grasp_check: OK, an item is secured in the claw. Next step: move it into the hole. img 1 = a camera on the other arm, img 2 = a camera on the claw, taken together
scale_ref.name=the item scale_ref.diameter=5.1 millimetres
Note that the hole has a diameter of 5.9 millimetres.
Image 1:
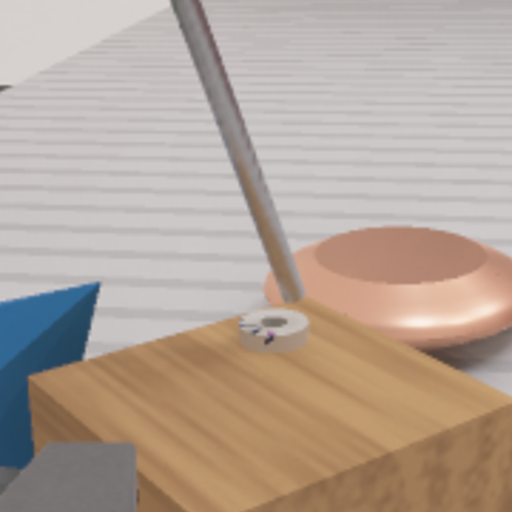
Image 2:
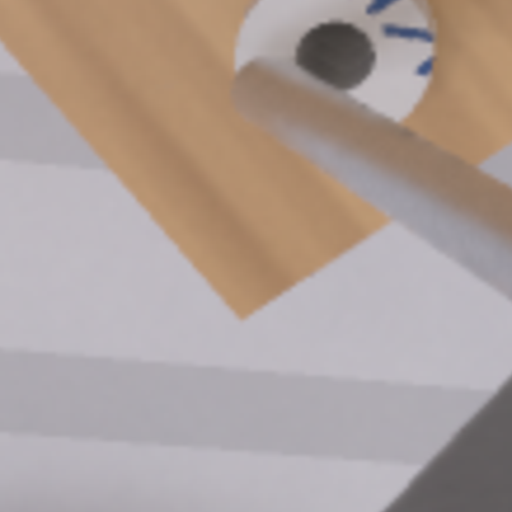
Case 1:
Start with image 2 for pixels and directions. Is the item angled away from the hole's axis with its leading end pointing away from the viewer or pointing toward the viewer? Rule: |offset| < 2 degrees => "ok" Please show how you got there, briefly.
Leading end at (267, 89)
50 mm back along its center line: (440, 197)
If it were straight, that would be at (189, 406)
The difference has a component of 214.2 px toward the viewer
At about 15.79 px/mm, that's 214.2 / 15.79 = 13.6 mm
Its back end leans asin(13.6 / 50) = 16° that way, so its leading end points away from the viewer
Answer: Away

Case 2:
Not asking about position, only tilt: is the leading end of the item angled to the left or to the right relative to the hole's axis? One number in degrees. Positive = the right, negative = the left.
-13
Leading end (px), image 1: (294, 295)
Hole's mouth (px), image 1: (273, 322)
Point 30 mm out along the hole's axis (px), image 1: (270, 183)
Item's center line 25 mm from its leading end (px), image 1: (257, 195)
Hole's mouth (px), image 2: (335, 57)
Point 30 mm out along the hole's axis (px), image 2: (304, 218)
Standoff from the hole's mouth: 5.7 mm
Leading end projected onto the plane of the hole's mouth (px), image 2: (274, 61)
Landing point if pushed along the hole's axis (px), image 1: (294, 321)

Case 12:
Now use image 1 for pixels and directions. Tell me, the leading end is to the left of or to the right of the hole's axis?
Right
